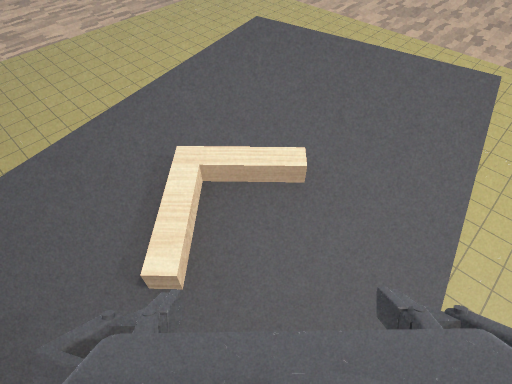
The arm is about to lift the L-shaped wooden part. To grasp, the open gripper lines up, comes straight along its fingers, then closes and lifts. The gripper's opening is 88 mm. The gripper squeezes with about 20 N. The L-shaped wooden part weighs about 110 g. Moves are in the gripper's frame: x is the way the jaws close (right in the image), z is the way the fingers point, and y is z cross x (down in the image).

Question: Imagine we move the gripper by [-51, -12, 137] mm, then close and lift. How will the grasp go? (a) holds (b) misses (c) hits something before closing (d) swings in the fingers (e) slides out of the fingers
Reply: c
